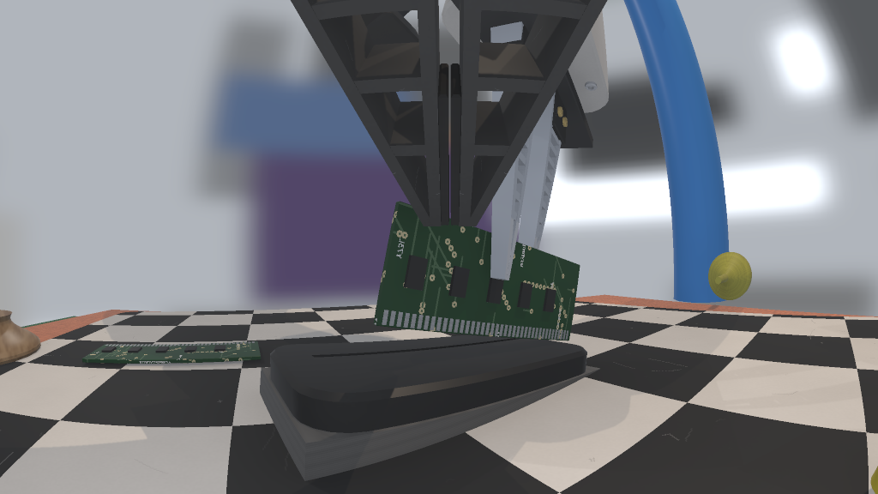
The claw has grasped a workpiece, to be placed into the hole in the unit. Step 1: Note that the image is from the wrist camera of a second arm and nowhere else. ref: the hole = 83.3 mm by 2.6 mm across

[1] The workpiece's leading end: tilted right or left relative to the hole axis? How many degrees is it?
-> 7 deg left

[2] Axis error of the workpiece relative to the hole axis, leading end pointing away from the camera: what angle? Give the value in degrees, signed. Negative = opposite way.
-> -4

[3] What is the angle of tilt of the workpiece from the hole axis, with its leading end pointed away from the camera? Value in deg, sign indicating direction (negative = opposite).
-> -4

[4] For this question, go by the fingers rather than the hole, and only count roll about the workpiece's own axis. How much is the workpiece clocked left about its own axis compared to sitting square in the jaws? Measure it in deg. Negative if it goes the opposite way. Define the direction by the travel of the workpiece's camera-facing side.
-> 21

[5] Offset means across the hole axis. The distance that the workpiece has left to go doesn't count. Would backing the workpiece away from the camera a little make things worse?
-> No

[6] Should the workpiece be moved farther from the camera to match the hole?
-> Yes

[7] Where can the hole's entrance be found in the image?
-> (437, 347)

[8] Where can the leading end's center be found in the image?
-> (496, 336)

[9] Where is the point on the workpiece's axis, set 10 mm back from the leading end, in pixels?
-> (501, 304)

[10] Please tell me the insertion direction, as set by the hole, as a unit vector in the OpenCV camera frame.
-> [-0.04, 1.00, -0.07]

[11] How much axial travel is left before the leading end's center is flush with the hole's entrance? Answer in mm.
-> 5.7 mm

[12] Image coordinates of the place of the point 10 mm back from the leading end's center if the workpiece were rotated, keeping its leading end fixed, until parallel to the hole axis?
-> (498, 304)

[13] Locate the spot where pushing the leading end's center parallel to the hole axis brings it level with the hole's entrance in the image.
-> (495, 354)

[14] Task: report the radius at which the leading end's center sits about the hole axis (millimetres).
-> 19.5
